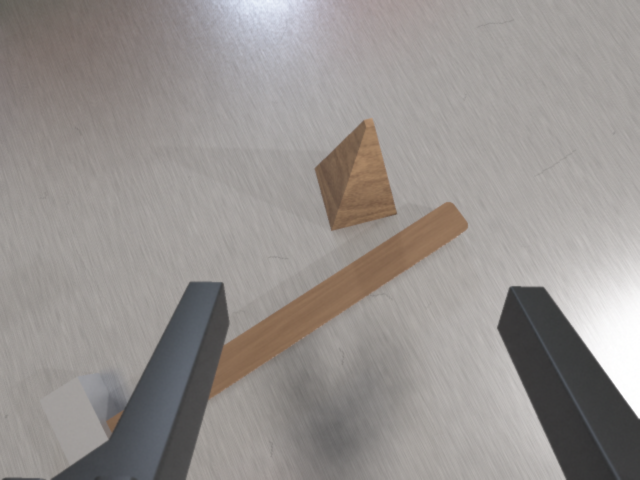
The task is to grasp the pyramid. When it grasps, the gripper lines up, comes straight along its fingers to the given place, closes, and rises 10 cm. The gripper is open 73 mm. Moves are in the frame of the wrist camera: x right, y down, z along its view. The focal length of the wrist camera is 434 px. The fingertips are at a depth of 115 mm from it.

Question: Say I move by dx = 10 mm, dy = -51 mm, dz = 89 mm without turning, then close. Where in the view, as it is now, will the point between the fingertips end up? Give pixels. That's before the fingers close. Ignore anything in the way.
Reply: [365, 168]

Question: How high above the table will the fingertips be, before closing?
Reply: 64 mm

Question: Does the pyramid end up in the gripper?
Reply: No

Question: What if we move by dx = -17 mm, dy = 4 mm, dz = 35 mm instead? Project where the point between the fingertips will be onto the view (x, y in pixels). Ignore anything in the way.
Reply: [303, 302]

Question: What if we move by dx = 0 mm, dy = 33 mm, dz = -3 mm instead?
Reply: [365, 435]
